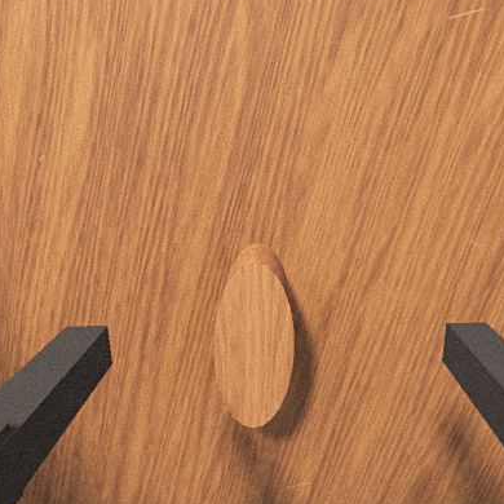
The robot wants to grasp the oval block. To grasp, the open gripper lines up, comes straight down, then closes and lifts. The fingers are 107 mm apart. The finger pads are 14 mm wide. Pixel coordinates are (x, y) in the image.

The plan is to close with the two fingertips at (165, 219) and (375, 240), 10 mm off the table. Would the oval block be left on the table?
Yes
